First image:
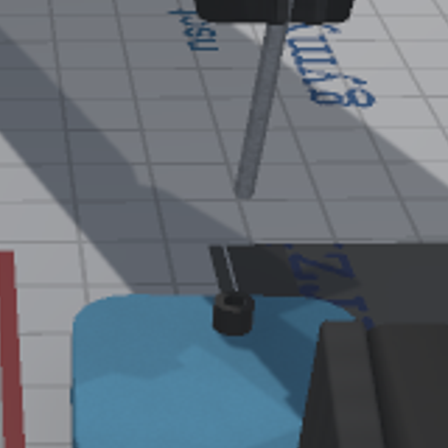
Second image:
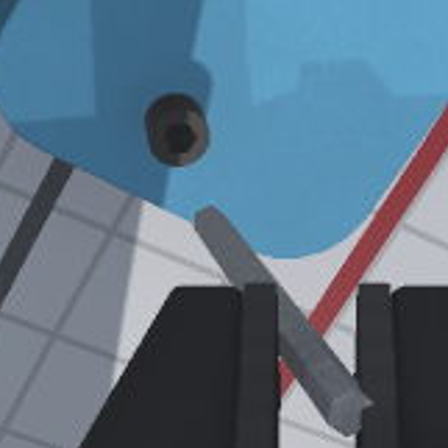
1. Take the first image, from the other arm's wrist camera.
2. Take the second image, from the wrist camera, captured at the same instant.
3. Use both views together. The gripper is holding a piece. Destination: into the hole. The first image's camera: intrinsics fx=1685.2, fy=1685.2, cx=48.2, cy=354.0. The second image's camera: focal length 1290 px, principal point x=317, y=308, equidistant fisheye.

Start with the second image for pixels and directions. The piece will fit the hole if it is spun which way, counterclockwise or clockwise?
clockwise
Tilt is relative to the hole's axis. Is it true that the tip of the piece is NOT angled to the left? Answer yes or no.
no
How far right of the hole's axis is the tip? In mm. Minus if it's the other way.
1
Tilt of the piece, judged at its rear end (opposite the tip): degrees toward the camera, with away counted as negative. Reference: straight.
11°
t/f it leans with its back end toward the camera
true
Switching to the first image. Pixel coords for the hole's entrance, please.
x=234, y=301
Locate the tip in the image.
x=243, y=194
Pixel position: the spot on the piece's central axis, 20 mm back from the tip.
x=263, y=94
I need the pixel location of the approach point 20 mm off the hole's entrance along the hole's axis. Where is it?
x=243, y=196
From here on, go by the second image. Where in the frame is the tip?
x=208, y=220
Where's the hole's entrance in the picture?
x=179, y=138
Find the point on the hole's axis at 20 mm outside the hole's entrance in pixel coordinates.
x=203, y=221
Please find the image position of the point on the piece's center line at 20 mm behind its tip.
x=255, y=284
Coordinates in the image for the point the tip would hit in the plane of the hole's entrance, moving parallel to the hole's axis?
x=182, y=134
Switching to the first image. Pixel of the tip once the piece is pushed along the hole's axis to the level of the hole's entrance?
x=234, y=302
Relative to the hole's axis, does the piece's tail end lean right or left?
right
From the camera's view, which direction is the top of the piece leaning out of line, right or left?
Right
